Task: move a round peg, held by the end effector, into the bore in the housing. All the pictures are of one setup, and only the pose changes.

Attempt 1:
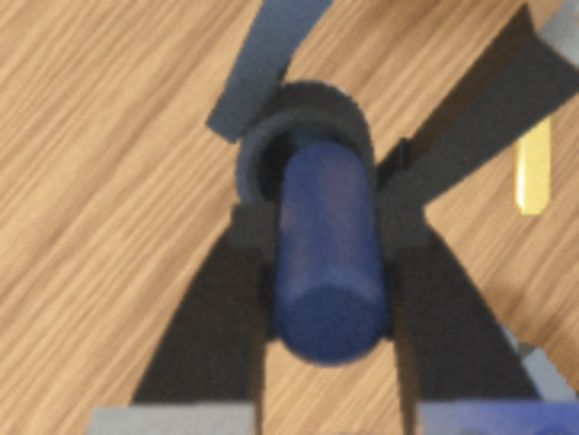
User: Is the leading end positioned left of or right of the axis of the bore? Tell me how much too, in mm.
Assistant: Right, 3.6 mm

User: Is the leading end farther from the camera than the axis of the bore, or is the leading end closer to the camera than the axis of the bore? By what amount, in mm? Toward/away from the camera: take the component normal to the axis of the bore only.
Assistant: Farther, 0.1 mm
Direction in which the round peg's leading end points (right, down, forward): [0.01, -0.39, 0.92]

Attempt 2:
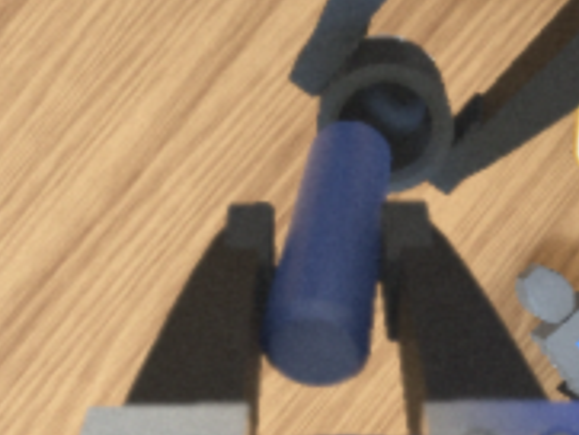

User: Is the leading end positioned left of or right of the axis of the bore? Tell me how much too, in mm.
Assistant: Left, 6.8 mm
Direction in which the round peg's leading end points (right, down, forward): [0.13, -0.53, 0.84]
